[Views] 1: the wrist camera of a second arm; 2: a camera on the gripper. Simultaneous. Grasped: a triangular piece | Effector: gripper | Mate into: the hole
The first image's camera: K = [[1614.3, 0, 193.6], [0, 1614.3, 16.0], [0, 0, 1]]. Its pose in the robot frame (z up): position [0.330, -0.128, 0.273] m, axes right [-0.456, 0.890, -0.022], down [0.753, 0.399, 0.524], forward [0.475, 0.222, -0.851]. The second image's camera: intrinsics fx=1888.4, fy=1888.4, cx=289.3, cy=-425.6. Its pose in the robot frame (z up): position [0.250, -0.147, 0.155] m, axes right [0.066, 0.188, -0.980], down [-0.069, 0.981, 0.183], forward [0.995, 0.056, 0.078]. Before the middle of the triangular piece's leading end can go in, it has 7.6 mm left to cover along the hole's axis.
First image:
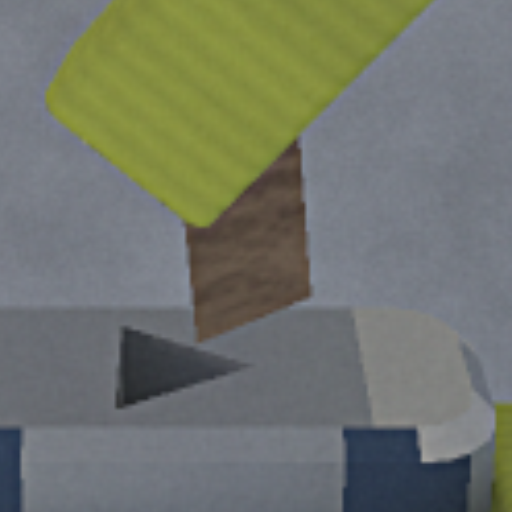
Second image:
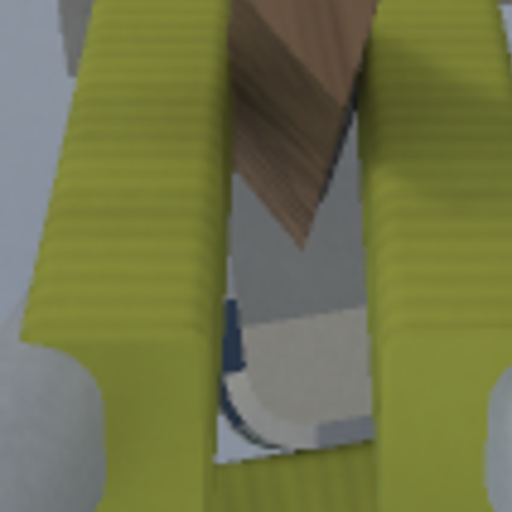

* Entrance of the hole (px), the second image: (309, 118)
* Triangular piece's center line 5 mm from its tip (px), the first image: (228, 248)
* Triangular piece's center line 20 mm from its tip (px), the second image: (300, 118)
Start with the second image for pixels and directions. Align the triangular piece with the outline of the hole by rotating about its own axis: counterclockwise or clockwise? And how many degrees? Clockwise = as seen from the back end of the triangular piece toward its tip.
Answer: 2° clockwise
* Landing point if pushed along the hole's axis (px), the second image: (283, 188)
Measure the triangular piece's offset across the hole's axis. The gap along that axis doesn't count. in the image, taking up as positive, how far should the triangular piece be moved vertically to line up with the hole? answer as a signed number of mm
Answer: +6.0 mm
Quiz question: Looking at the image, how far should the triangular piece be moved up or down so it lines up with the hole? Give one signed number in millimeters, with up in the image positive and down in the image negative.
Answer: +6.0 mm
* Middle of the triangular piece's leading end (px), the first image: (233, 304)
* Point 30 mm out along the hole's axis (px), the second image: (338, 55)
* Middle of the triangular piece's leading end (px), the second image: (288, 177)
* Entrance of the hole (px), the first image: (163, 366)
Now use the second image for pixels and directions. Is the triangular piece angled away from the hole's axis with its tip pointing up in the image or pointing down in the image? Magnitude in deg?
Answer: 5° down
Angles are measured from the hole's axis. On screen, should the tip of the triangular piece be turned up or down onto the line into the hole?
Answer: up
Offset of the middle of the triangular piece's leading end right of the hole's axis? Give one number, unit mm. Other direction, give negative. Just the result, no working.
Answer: -2.4
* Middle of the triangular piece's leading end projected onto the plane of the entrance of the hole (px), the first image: (232, 388)
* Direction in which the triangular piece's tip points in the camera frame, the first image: [0.09, 0.94, 0.33]
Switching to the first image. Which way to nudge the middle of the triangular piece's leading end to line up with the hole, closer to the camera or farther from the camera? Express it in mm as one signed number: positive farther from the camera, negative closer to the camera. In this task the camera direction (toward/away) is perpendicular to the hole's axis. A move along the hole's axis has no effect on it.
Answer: +3.3
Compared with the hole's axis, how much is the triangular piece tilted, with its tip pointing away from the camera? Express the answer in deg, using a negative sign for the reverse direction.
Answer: 0
